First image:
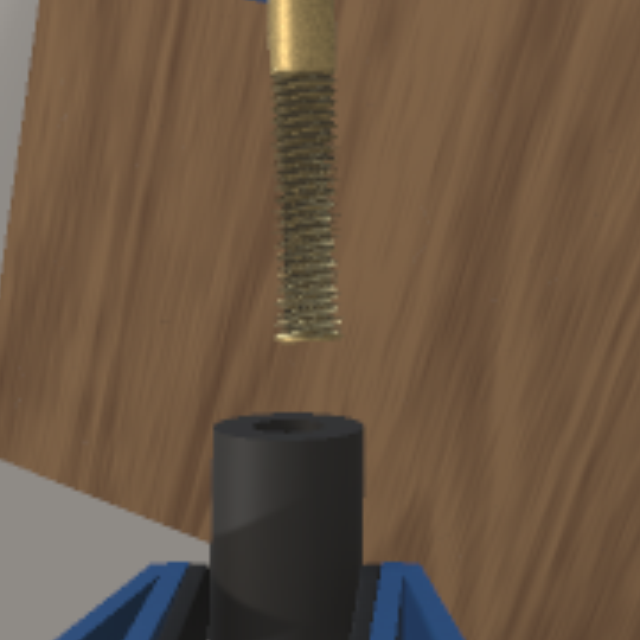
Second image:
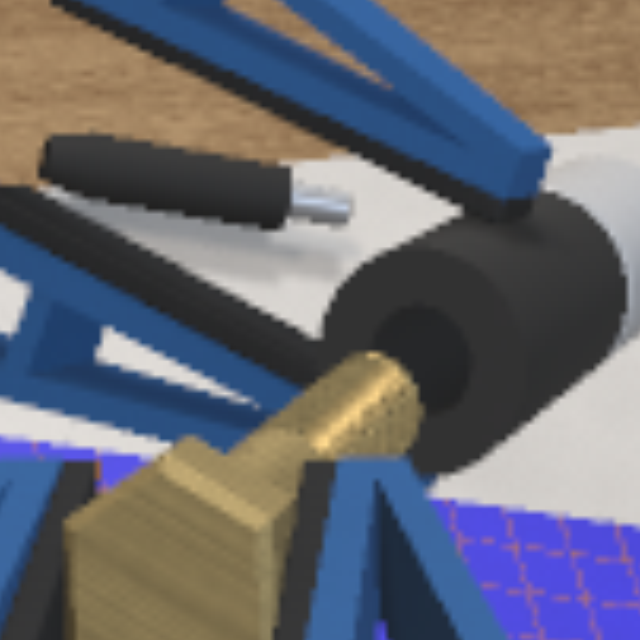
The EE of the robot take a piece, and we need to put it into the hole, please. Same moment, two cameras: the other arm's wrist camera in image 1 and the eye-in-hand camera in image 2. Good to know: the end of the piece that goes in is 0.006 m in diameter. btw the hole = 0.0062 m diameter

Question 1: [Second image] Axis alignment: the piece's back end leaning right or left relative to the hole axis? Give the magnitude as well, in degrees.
5° right

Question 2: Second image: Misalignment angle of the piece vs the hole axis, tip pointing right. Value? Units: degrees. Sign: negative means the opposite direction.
-5

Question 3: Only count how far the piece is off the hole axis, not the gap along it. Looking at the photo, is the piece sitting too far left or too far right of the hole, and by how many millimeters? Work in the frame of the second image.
Too far left, 0.9 mm

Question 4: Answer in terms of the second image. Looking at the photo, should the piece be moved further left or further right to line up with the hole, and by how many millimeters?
Further right, 0.9 mm

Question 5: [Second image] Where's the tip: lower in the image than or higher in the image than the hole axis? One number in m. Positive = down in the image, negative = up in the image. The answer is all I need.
0.0014

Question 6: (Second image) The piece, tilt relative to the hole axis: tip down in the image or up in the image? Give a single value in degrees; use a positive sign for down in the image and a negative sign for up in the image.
1
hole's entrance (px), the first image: [288, 426]
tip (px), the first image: [308, 340]
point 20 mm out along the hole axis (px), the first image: [292, 185]
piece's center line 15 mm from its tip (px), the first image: [305, 161]
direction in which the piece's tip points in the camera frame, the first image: [0.04, 0.98, -0.21]
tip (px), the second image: [370, 408]
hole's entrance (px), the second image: [420, 361]
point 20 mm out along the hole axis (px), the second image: [314, 428]
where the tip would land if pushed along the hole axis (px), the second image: [406, 385]
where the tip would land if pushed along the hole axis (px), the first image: [307, 426]

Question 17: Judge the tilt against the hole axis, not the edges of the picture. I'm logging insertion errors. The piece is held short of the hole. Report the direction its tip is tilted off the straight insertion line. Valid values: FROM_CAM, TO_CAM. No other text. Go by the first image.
TO_CAM

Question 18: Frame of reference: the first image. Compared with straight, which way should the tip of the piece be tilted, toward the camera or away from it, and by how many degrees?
Away from the camera, 5°

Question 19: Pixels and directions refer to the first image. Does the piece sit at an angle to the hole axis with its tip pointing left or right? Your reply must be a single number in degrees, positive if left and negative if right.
-2
